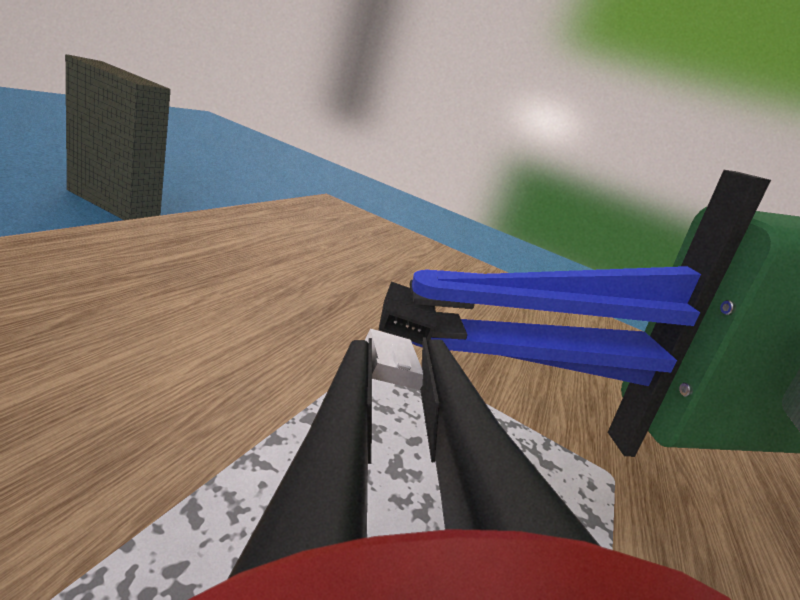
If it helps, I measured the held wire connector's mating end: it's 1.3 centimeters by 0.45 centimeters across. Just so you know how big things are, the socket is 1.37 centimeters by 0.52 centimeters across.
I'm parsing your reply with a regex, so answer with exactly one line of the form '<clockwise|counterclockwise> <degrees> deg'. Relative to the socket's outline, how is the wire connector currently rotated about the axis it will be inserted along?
clockwise 5 deg
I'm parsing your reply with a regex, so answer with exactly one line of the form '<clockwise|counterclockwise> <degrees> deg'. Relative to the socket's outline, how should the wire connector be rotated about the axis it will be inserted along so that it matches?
counterclockwise 5 deg
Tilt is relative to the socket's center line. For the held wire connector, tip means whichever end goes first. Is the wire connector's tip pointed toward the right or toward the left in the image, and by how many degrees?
Toward the left, 14°
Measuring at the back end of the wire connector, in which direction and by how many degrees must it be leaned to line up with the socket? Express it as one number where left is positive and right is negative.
+14°
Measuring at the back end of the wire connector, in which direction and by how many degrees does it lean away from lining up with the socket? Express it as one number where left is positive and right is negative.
-14°
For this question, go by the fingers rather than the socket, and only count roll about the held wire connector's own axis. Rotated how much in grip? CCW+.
-23°
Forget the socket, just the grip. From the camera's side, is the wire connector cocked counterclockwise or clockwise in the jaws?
clockwise
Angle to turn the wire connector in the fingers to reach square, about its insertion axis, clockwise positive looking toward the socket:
-23°
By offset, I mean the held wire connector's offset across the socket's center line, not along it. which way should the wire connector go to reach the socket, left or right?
right
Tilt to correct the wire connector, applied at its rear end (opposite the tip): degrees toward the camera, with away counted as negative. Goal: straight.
3°
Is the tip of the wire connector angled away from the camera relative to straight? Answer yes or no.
no
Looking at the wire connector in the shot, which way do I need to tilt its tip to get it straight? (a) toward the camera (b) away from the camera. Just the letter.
b
